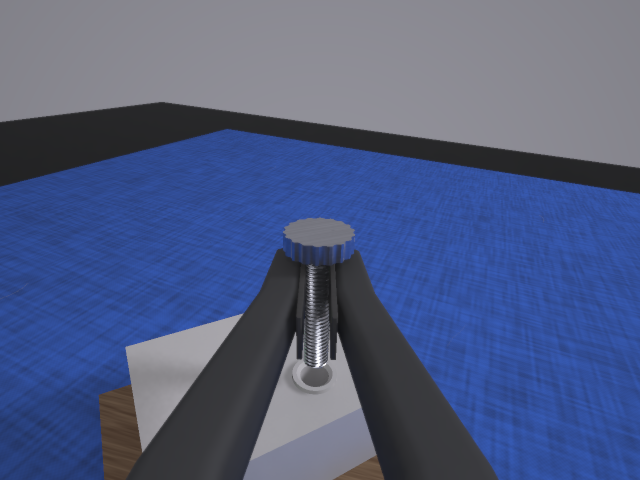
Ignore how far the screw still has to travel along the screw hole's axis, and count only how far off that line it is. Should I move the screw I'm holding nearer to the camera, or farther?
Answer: I should move it farther.

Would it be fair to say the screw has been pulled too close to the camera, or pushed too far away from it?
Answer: pulled

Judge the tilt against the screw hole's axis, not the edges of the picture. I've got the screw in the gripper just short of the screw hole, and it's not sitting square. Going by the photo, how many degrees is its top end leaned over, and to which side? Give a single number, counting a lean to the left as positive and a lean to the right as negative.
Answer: 2°

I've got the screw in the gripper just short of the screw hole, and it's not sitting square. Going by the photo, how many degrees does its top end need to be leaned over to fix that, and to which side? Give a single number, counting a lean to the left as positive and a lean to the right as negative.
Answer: -2°

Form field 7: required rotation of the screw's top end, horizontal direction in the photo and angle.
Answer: Right, 2°

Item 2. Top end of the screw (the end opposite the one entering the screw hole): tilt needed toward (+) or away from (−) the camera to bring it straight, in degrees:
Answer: 2°

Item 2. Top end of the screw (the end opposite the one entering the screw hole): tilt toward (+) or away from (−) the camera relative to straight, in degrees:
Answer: -2°
